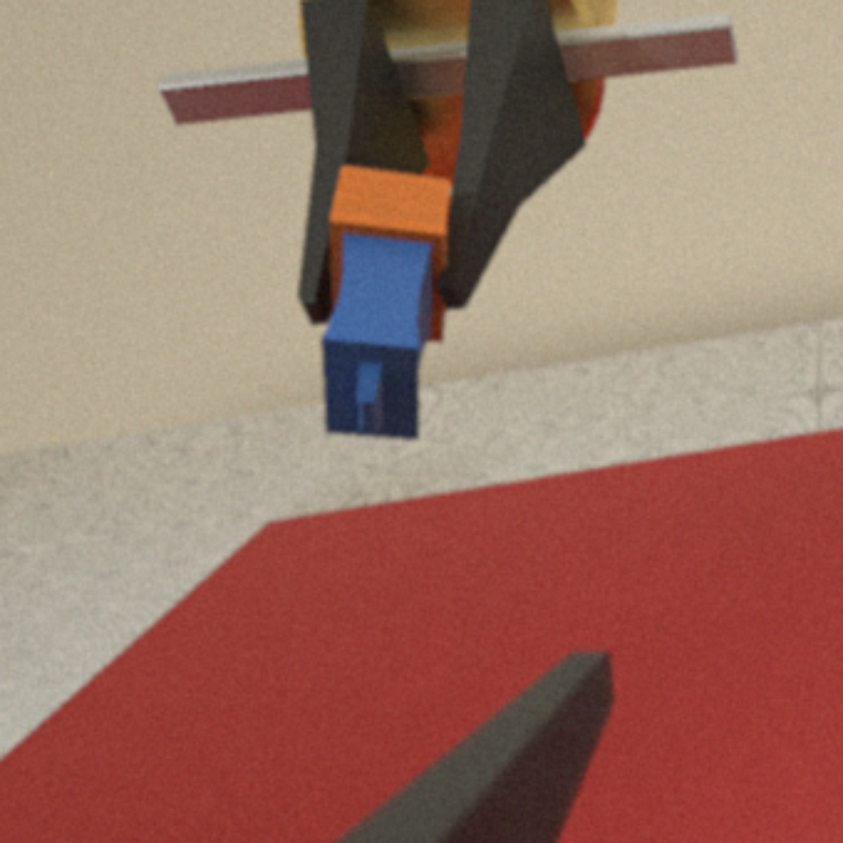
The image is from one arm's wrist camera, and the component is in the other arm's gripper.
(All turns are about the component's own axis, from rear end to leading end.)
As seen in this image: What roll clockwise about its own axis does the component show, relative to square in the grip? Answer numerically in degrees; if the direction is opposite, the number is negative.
19

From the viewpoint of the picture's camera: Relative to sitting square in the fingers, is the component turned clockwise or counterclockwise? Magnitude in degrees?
clockwise, 19°

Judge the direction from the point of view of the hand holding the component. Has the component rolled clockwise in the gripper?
no

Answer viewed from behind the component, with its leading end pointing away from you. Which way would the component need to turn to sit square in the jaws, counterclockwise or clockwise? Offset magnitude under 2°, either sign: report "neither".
clockwise
